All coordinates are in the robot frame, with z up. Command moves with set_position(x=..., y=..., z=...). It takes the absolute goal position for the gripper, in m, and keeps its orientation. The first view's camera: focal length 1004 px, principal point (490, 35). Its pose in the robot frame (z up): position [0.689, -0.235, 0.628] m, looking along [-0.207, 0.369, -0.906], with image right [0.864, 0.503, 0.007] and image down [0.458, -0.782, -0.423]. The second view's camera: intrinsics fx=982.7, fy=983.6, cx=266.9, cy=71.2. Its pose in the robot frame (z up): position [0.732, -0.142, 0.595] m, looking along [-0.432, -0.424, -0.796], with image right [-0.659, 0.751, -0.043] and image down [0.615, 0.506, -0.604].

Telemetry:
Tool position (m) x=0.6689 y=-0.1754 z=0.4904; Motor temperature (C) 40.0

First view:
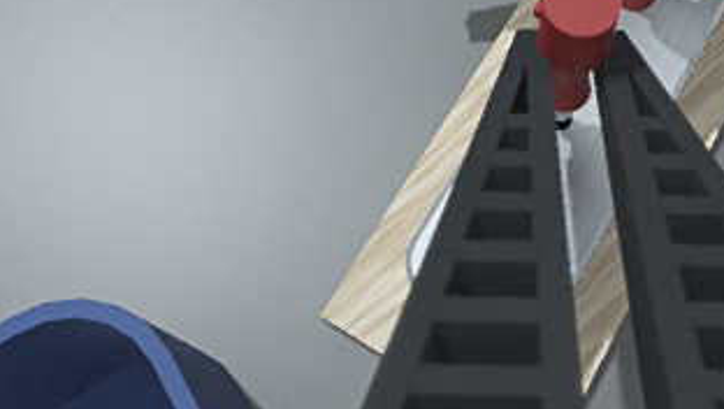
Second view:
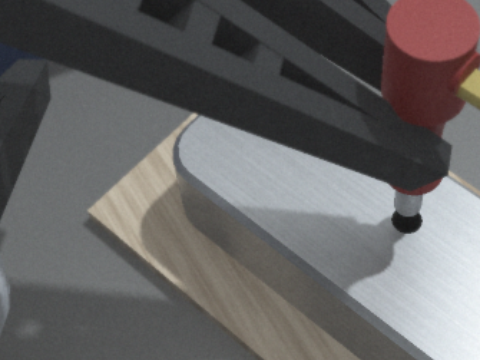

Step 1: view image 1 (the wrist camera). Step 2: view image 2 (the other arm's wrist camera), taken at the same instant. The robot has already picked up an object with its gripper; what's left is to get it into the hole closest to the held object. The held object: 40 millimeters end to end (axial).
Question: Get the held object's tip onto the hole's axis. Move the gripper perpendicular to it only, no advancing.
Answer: set_position(x=0.6689, y=-0.1752, z=0.4904)
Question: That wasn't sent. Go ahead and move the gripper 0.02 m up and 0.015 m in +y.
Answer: set_position(x=0.6689, y=-0.1604, z=0.5104)
